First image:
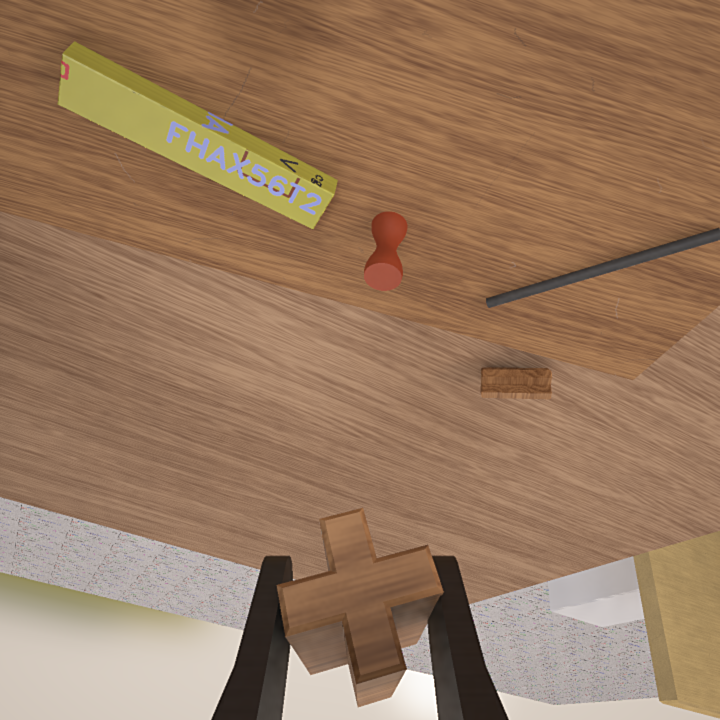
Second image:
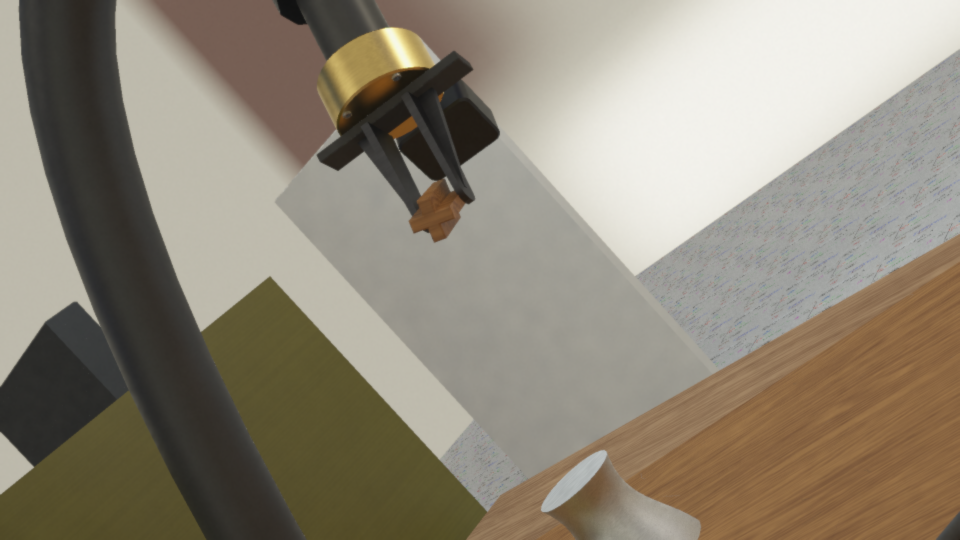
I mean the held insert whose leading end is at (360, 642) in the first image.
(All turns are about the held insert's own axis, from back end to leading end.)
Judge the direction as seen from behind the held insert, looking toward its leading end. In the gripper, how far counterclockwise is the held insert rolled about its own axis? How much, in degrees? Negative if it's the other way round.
15
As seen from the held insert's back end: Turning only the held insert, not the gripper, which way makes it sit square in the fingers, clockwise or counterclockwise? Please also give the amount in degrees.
15° clockwise
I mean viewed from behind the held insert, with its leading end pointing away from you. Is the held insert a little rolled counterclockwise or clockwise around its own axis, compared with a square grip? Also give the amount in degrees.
15° counterclockwise
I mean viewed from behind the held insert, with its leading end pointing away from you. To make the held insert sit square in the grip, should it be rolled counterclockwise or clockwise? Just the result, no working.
clockwise
